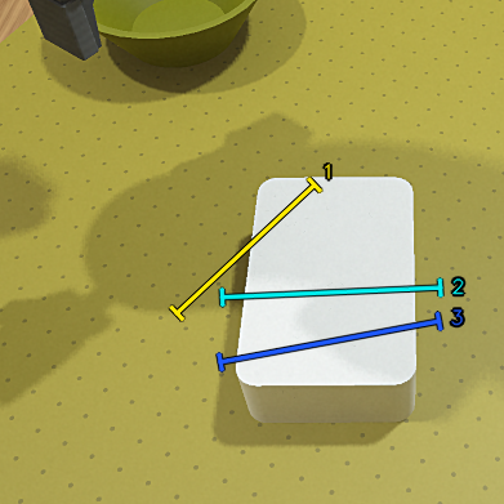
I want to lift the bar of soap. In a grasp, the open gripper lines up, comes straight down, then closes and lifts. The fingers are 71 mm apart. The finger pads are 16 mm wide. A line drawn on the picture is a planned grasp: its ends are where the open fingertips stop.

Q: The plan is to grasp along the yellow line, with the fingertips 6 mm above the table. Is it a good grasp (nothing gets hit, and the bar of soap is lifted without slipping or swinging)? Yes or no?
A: No
